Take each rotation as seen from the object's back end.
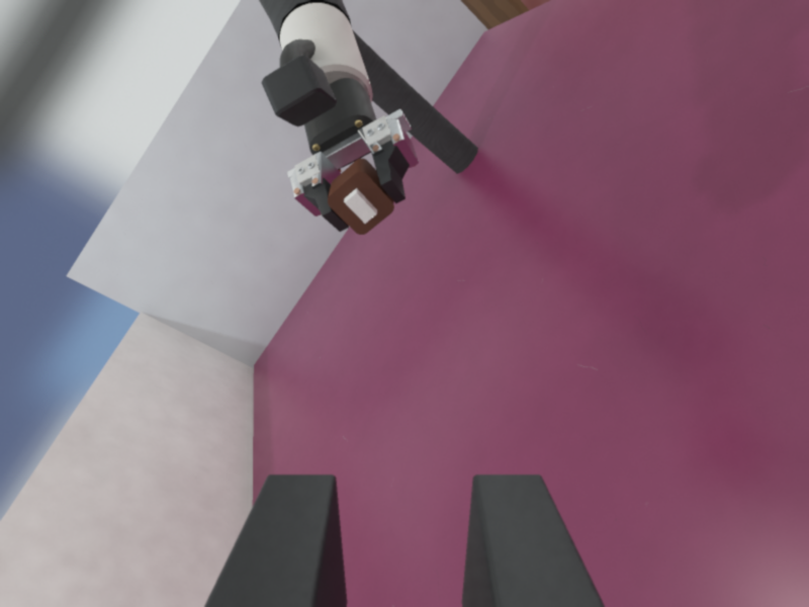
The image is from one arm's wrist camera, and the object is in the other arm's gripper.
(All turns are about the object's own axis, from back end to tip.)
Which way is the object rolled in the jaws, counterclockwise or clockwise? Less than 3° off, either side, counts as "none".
clockwise
